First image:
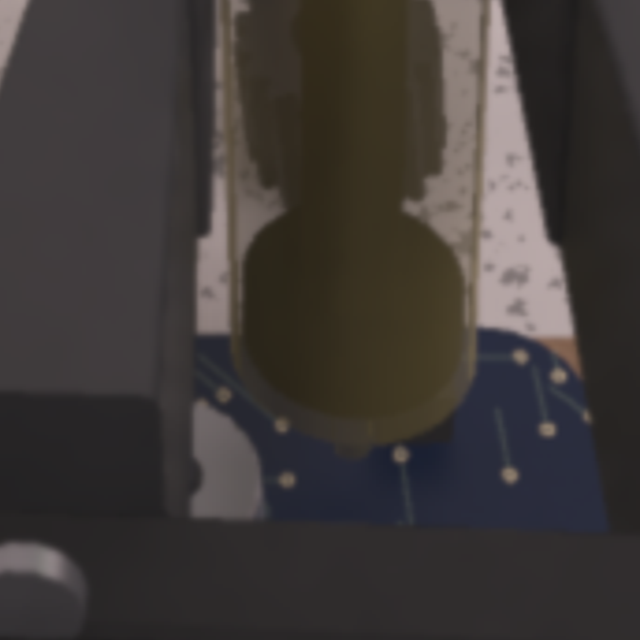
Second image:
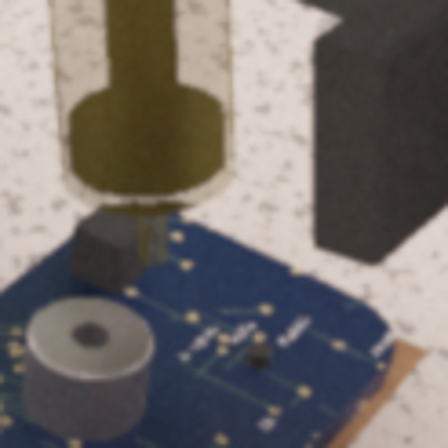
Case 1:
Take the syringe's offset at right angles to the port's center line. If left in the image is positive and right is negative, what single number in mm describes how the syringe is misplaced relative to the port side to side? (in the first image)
-15.6 mm

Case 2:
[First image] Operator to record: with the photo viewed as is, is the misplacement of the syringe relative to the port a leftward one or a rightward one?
Rightward

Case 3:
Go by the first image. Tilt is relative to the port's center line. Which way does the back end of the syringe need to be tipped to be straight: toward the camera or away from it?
The back end needs to be tipped toward the camera.

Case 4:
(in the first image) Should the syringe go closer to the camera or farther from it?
Closer
